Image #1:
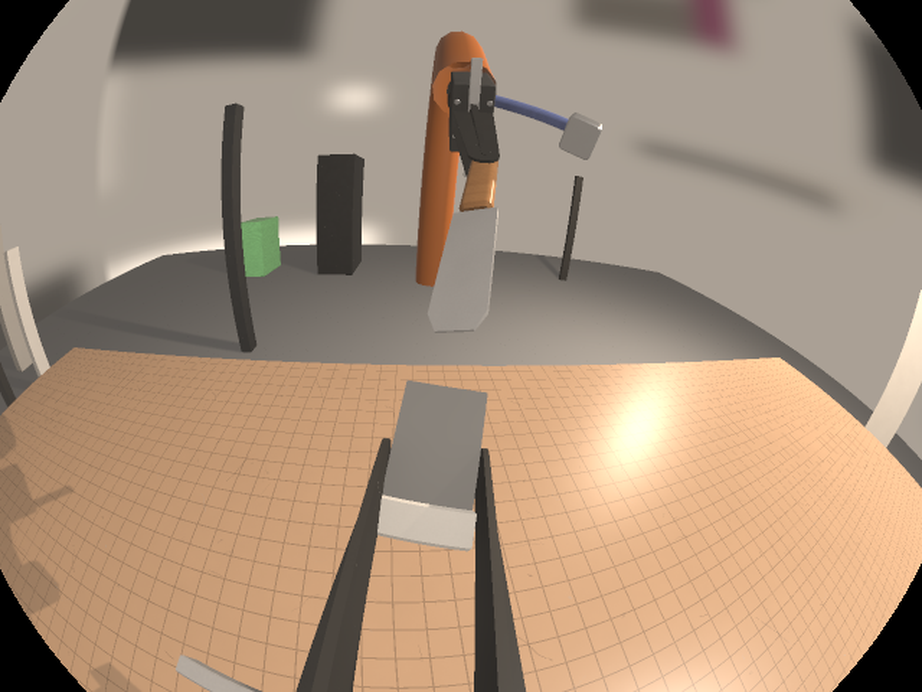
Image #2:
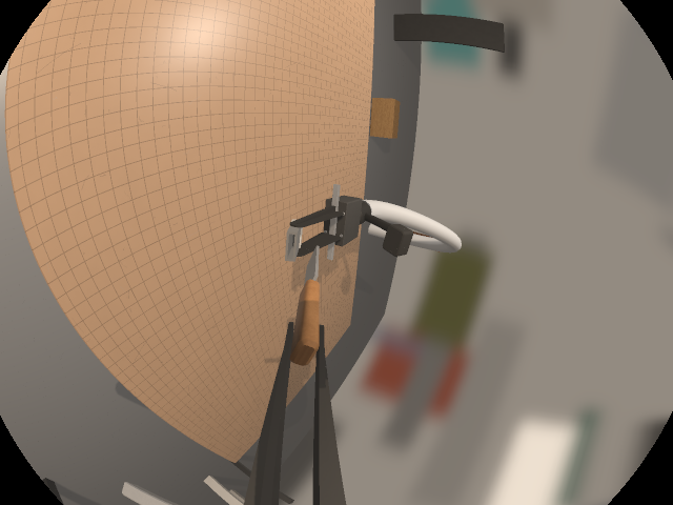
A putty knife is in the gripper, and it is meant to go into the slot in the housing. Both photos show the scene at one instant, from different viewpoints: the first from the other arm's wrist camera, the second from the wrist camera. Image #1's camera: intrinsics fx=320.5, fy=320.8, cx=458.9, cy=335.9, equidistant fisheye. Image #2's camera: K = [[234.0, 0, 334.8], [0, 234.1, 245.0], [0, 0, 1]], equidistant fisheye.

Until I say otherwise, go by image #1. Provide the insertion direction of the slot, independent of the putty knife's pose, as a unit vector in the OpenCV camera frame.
[-0.14, 0.83, -0.53]
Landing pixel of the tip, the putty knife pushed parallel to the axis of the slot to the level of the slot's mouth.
(447, 365)
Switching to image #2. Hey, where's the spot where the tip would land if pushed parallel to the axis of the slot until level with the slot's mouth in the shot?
(313, 249)
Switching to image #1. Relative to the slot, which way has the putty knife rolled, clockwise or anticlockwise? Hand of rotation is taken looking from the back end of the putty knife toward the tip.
clockwise
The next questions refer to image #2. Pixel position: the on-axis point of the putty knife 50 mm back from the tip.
(311, 274)
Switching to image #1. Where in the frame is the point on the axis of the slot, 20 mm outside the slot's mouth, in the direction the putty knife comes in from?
(454, 349)
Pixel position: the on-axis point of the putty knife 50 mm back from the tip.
(470, 241)
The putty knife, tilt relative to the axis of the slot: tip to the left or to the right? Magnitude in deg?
0°
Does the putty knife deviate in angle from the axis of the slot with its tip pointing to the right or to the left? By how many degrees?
0°
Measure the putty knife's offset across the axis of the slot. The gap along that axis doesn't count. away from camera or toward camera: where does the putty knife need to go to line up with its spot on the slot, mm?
away from camera, 23.9 mm
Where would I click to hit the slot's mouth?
(446, 391)
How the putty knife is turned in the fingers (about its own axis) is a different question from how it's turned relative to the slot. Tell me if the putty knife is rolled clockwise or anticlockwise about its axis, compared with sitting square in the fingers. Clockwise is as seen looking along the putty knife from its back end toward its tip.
clockwise
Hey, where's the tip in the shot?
(454, 331)
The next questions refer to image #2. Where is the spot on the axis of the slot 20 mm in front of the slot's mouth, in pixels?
(288, 253)
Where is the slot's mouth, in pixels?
(290, 246)
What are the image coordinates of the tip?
(313, 253)
